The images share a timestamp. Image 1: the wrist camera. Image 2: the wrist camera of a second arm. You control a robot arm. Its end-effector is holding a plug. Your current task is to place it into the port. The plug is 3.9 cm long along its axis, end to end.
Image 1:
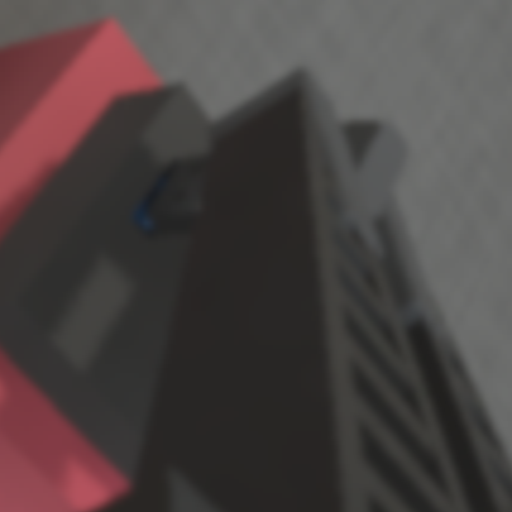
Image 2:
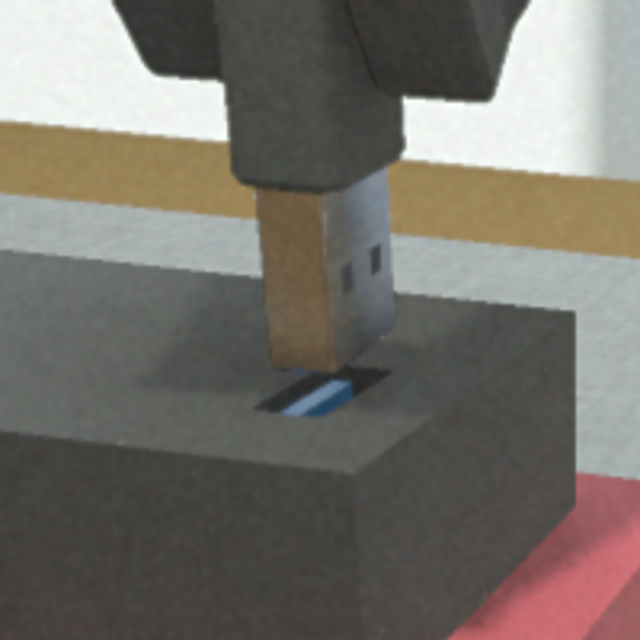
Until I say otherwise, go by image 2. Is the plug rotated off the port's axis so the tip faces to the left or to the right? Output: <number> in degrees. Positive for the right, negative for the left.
0.6

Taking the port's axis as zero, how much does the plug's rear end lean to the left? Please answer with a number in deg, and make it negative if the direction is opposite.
0.6

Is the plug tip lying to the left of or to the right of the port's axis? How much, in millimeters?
right, 0.8 mm

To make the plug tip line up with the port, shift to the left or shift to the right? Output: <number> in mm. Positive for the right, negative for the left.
-0.8

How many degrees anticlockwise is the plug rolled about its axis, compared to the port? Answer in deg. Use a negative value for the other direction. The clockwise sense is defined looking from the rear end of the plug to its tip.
2.4

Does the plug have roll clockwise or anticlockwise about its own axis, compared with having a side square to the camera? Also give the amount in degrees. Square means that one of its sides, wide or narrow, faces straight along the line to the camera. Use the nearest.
clockwise, 22.5°
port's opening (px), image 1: (162, 198)
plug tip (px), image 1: (170, 196)
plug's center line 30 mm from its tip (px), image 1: (326, 176)
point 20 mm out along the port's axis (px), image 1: (258, 189)
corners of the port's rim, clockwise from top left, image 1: (174, 156), (193, 180), (150, 240), (131, 216)
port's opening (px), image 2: (325, 389)
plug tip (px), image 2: (335, 348)
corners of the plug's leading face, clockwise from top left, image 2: (268, 370), (336, 322), (397, 328), (334, 377)
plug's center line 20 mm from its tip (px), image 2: (313, 40)
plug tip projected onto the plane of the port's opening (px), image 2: (337, 388)
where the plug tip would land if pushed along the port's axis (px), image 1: (158, 197)
